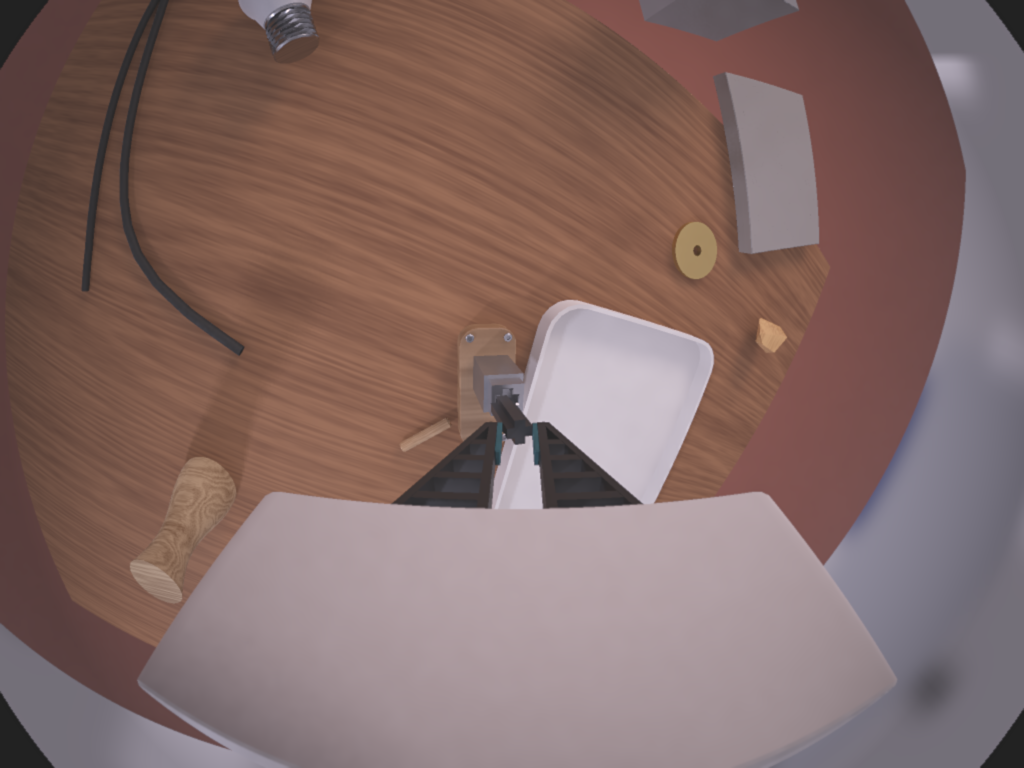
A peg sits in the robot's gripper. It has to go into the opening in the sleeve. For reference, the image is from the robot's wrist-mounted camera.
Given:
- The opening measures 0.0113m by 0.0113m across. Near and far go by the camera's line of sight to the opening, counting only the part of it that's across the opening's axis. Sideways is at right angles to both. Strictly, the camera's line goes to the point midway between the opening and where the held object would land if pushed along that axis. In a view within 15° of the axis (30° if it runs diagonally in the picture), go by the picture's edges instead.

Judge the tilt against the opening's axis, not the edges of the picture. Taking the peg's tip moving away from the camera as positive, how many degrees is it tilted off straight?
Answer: 3°
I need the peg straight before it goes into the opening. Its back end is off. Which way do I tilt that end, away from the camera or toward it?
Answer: Away from the camera.
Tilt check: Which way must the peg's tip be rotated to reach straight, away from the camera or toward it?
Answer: The tip must be rotated 3° toward the camera.
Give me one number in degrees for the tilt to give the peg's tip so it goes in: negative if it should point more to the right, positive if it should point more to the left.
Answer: -2°
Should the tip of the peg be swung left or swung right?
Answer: It should be swung right.
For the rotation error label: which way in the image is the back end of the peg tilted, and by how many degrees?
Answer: Right, 2°
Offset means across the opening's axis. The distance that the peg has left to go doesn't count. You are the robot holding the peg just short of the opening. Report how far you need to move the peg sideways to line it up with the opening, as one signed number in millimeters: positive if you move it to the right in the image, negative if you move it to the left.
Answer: +4 mm
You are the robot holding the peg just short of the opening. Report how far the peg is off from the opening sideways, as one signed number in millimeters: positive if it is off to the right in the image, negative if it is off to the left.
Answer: -4 mm
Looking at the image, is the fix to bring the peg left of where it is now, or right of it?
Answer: The fix is to bring it right.
